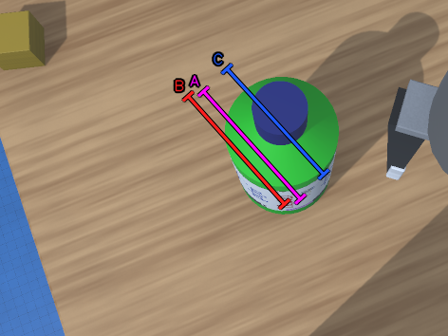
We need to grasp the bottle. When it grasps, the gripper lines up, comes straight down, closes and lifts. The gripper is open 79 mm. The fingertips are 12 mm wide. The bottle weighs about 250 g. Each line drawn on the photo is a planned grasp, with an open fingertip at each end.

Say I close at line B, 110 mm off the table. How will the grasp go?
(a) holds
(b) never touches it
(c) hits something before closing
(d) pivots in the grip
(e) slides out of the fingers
b
